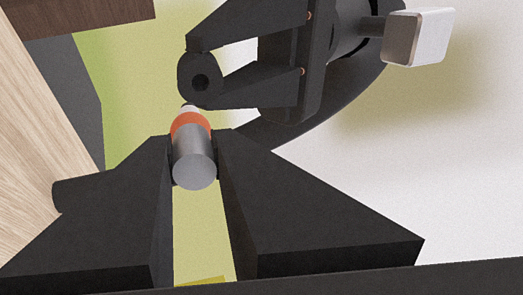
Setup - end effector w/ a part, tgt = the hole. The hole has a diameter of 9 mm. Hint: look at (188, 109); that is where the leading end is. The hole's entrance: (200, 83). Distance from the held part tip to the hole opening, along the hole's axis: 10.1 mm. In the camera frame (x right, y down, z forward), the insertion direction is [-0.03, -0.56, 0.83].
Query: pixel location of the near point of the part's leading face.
(187, 101)
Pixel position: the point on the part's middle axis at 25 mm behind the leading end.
(190, 132)
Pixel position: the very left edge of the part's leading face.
(180, 110)
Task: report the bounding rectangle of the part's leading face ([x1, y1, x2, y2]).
[180, 101, 196, 116]
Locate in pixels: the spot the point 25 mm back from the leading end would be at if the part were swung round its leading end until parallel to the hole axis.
(190, 132)
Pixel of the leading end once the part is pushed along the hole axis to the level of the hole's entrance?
(187, 101)
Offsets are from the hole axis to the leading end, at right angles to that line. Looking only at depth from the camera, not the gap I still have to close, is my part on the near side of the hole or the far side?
It's on the far side.
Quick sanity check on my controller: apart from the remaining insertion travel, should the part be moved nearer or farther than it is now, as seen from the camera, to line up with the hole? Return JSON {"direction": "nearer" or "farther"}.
{"direction": "nearer"}
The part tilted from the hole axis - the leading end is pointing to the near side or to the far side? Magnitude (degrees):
0.0°
